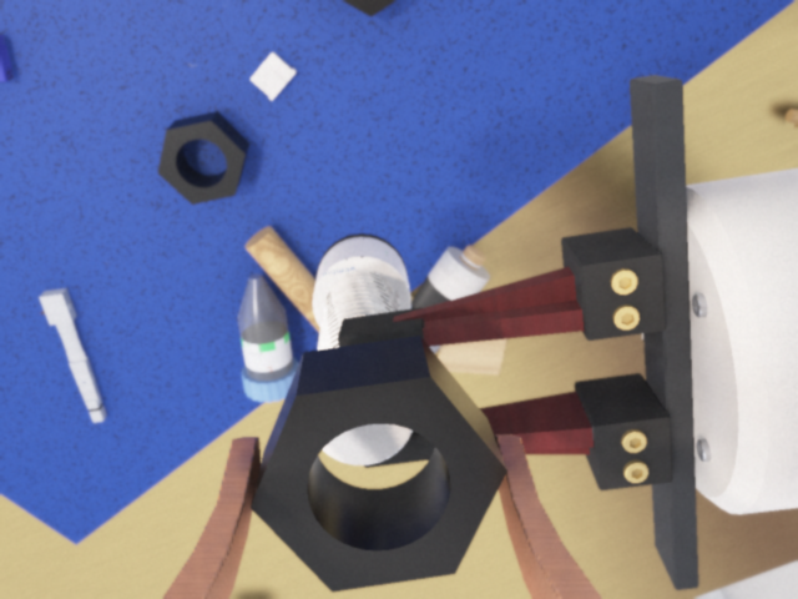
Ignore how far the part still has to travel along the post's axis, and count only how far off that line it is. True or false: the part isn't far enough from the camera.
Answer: True

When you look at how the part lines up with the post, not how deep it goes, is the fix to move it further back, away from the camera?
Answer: Yes

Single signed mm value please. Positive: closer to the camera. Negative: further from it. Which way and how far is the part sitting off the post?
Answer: 5.7

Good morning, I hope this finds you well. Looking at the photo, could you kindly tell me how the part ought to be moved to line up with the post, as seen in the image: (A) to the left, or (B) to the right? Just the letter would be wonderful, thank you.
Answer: A

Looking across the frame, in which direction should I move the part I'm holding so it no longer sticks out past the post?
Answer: To the left.

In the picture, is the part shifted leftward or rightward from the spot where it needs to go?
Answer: It's shifted rightward.

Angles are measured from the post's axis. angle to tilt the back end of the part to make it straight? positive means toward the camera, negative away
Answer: -2°

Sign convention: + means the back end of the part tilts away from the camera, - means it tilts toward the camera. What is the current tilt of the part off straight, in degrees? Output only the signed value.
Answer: -2
